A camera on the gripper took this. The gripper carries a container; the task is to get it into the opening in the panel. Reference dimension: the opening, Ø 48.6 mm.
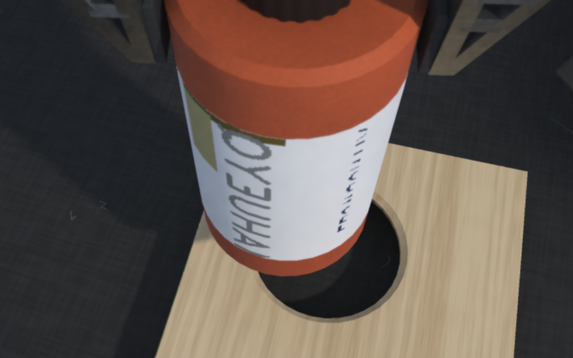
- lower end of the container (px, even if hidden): (285, 202)
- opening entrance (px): (327, 245)
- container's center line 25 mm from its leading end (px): (287, 155)
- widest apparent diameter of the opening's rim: 149 px
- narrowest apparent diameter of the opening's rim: 134 px
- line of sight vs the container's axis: 28°
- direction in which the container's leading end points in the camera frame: [0.00, 0.47, 0.88]
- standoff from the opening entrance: 35.3 mm
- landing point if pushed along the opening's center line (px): (283, 253)
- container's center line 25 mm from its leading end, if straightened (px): (287, 155)
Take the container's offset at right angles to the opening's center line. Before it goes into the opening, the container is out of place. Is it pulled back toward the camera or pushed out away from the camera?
Pulled back
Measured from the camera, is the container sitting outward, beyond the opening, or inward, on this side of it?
Inward
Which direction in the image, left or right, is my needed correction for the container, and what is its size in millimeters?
Right, 14.0 mm
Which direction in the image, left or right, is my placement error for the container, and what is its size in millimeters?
Left, 14.0 mm
